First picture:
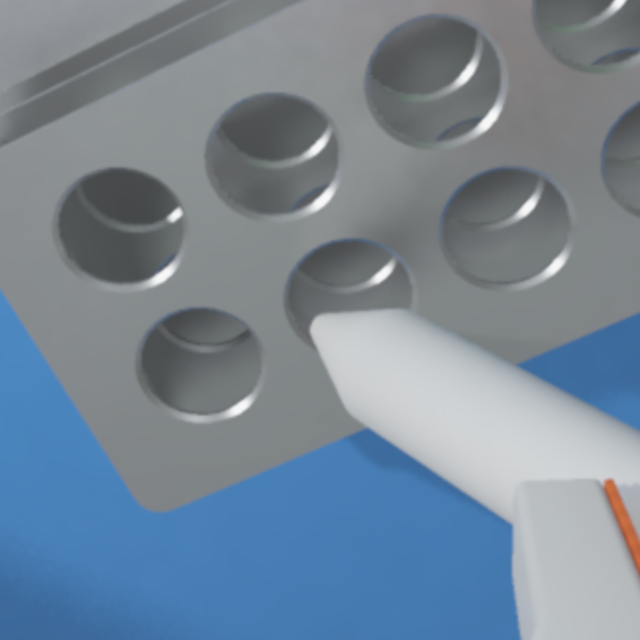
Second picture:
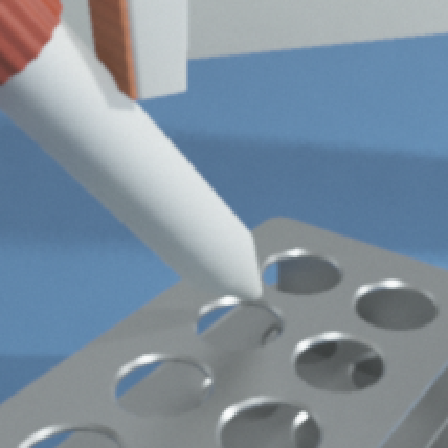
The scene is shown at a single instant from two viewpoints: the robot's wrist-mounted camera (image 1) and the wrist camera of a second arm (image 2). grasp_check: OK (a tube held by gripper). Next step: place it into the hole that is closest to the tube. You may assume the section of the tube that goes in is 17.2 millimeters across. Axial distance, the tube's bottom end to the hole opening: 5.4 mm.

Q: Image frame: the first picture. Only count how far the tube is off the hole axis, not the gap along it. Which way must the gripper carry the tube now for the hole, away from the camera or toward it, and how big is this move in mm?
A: Toward the camera, 1 mm.
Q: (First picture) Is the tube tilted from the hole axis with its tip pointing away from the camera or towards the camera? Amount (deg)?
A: 0°
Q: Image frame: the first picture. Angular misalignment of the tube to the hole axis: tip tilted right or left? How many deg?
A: Left, 35°
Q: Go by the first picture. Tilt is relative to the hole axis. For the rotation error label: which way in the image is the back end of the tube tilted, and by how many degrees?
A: Right, 35°
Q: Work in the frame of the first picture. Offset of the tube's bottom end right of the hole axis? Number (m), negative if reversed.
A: -0.005
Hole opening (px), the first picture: [350, 299]
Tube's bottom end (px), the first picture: [321, 327]
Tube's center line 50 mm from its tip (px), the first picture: [572, 477]
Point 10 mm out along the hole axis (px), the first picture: [355, 332]
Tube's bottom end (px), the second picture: [253, 293]
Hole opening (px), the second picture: [239, 322]
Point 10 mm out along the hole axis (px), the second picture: [237, 285]
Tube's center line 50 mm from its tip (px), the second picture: [119, 155]
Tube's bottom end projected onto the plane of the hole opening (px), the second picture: [254, 313]
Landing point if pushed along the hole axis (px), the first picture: [320, 309]
